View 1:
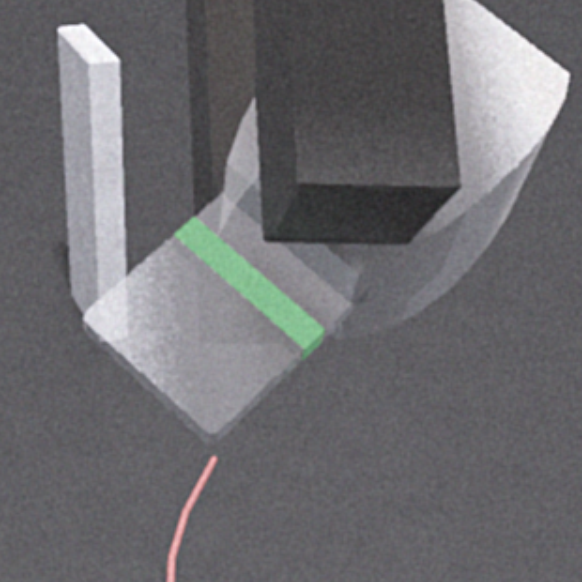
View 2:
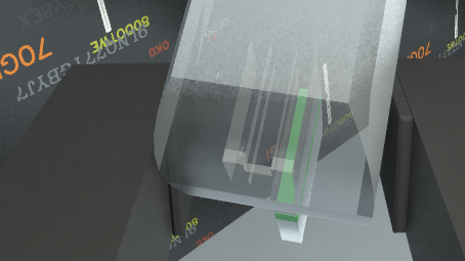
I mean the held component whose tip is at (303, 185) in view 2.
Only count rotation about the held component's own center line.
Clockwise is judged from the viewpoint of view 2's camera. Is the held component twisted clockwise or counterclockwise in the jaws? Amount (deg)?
11.7 degrees clockwise

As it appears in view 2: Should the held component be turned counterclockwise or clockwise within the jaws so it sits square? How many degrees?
11.7 degrees counterclockwise
